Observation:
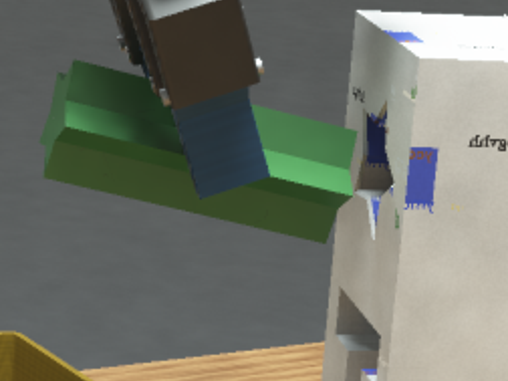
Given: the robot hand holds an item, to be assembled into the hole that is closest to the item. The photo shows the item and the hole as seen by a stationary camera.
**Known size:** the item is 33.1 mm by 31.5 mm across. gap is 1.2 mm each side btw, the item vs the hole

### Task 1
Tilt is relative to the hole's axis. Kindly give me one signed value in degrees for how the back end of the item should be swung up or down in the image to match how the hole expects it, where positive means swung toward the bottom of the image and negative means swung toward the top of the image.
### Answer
+12°
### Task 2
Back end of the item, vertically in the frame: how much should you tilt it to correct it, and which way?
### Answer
12°, down
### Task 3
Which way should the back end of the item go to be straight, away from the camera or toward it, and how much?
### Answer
Away from the camera, 3 degrees.
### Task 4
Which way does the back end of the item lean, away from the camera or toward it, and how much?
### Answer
Toward the camera, 3 degrees.
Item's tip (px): (336, 184)
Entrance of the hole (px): (374, 164)
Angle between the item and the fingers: 58°
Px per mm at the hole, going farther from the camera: 1.0
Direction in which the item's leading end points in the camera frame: [0.92, 0.21, 0.32]
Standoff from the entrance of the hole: 10 mm
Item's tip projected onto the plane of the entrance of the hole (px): (371, 185)
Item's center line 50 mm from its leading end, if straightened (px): (161, 179)
